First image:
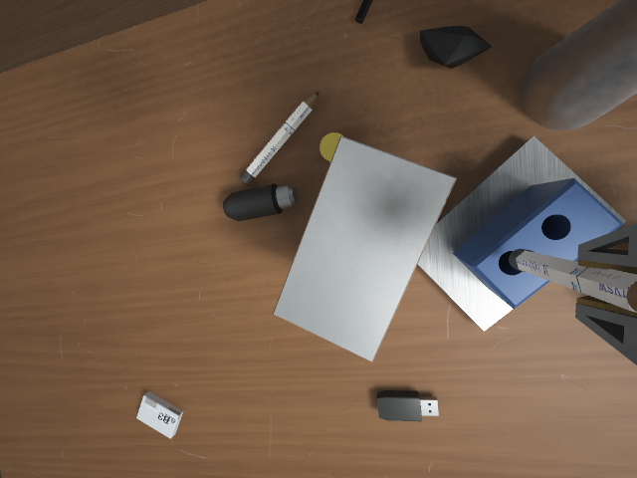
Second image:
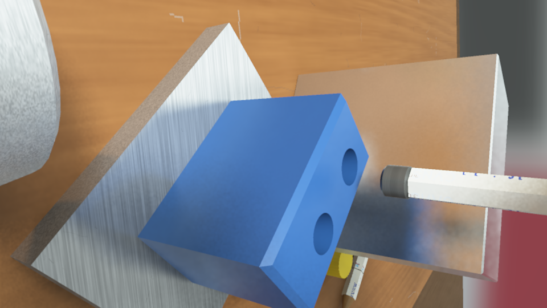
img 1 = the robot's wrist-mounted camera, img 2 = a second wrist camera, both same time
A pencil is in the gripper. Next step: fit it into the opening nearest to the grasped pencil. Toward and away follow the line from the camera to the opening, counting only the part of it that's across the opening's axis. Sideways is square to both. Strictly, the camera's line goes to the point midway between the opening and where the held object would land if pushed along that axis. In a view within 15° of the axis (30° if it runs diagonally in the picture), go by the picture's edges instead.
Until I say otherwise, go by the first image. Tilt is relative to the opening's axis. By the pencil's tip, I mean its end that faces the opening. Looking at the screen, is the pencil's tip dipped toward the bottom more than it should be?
Yes

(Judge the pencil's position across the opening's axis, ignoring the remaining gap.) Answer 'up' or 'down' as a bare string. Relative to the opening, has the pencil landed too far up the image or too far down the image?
up

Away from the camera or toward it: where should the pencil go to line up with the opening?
Away from it

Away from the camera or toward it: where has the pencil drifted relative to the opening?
Toward it
